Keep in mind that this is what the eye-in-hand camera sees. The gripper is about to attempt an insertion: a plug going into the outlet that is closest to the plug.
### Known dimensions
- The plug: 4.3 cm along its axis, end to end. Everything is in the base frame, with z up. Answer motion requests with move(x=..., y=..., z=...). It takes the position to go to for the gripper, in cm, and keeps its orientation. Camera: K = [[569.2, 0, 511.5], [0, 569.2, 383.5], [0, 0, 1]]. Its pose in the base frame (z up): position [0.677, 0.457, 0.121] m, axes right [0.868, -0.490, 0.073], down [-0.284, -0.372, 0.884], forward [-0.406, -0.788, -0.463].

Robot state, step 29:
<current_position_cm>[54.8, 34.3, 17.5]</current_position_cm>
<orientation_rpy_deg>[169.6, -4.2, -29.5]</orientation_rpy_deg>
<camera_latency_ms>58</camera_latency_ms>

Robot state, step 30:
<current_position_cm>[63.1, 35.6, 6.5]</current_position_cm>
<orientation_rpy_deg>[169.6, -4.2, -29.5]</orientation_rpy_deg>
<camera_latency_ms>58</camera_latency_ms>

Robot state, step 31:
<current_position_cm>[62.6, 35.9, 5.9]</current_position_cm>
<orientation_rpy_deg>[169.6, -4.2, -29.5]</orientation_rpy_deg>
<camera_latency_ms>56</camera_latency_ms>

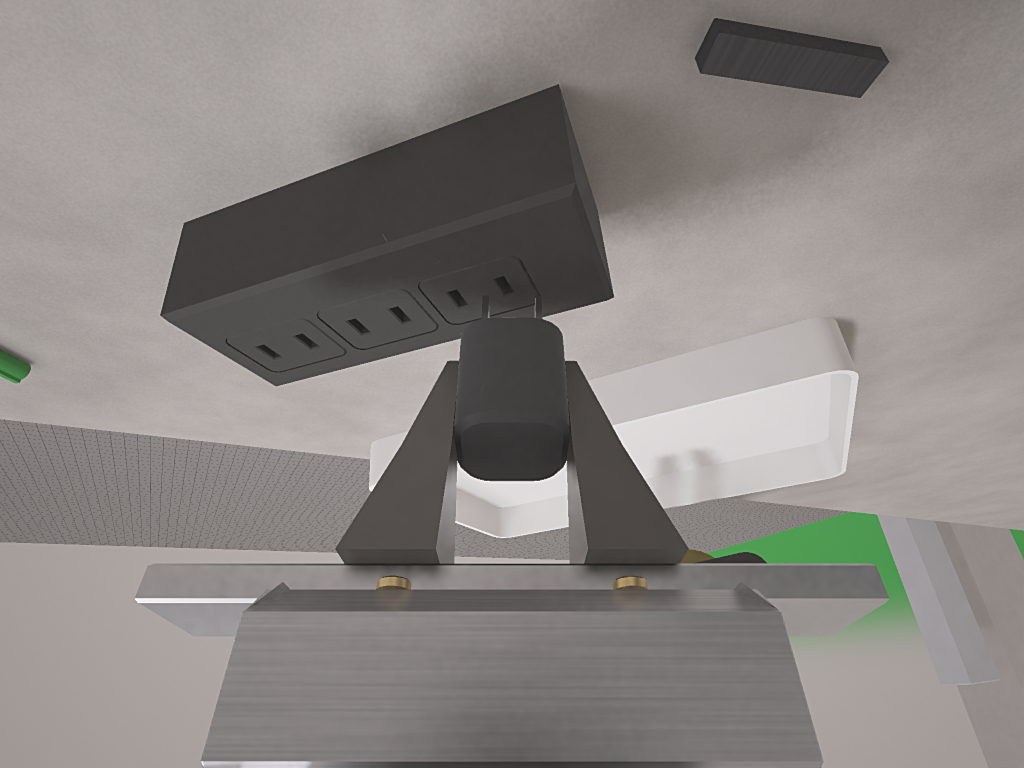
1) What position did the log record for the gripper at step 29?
[54.8, 34.3, 17.5]
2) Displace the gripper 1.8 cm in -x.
move(x=60.8, y=35.9, z=5.9)
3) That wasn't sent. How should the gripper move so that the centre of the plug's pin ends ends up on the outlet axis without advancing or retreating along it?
move(x=61.8, y=36.1, z=5.9)
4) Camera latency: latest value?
56 ms
